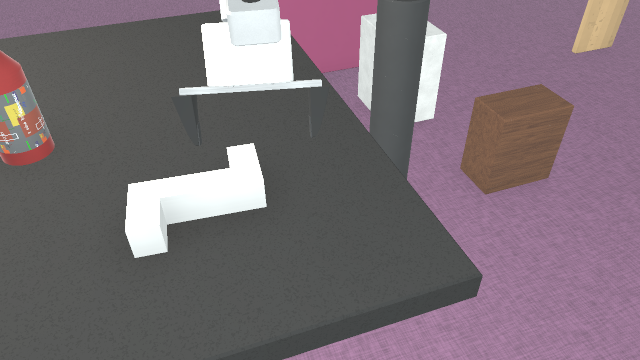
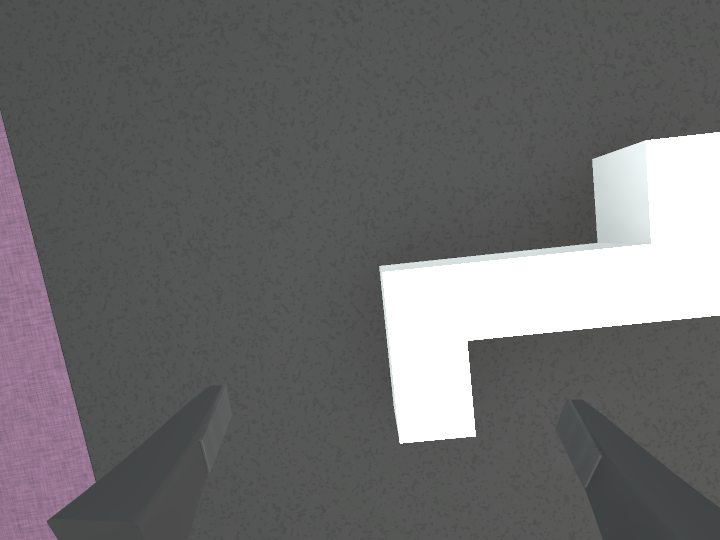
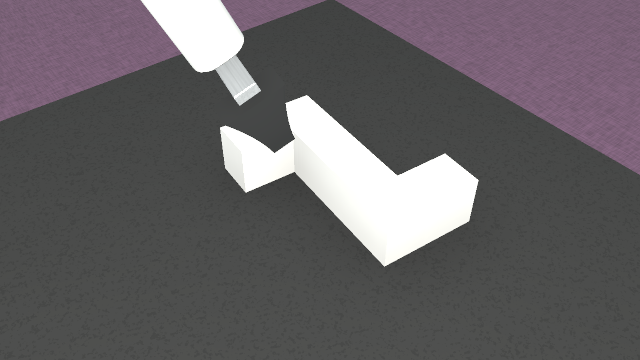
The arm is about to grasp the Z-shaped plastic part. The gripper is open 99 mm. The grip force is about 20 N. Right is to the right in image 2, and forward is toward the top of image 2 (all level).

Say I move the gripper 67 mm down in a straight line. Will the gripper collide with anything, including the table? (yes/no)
yes
